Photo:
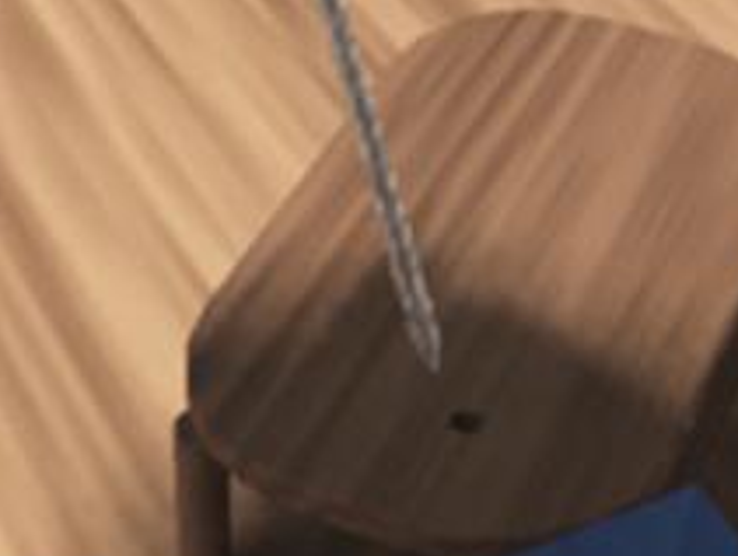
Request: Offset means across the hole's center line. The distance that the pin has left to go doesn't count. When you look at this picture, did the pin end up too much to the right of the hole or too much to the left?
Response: left
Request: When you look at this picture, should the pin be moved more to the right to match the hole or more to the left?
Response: right
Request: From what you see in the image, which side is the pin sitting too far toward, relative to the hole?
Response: The left
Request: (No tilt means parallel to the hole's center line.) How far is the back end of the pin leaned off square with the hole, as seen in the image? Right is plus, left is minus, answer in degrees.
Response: -19°
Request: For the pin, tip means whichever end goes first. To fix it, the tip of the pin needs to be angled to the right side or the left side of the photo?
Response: It needs to be angled to the left side.
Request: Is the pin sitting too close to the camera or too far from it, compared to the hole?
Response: Too close
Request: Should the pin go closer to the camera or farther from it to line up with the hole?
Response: Farther
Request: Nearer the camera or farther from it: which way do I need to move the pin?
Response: Farther from it.
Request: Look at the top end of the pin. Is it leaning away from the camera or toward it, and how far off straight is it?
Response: Away from the camera, 18 degrees
